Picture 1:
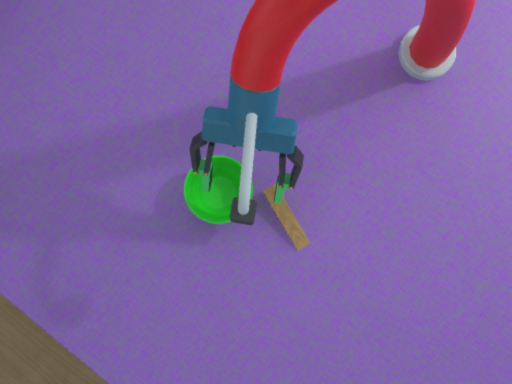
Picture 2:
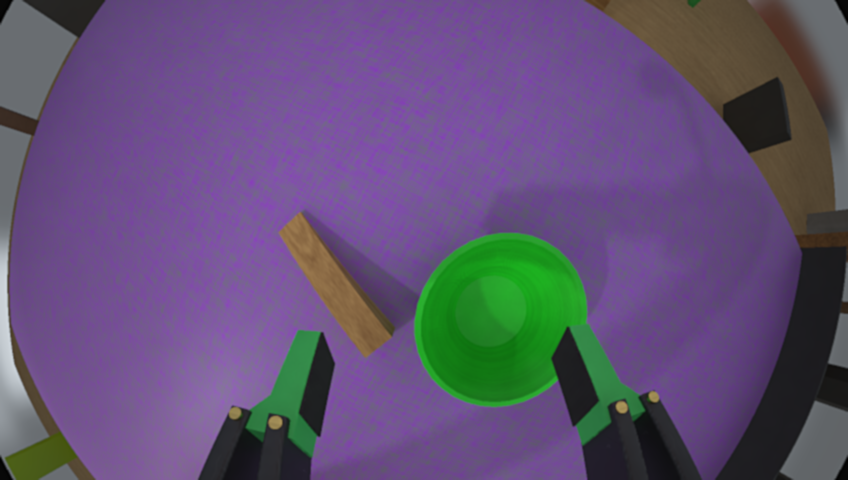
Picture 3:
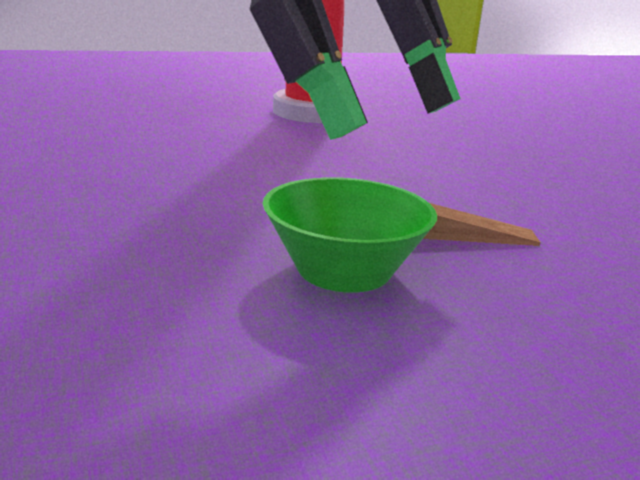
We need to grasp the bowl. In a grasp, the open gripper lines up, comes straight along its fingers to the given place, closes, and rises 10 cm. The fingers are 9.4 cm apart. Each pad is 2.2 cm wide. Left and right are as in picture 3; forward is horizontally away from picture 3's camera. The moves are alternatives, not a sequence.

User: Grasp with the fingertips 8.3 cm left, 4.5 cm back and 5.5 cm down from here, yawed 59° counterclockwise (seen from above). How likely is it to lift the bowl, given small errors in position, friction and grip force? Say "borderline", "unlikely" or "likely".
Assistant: unlikely

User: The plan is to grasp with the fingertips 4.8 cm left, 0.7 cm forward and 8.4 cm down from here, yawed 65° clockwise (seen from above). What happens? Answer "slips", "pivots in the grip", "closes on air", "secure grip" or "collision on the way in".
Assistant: collision on the way in

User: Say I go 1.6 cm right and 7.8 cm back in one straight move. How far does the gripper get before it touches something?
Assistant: All the way

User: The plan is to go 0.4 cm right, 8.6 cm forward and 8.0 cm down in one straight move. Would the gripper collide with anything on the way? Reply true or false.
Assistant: true
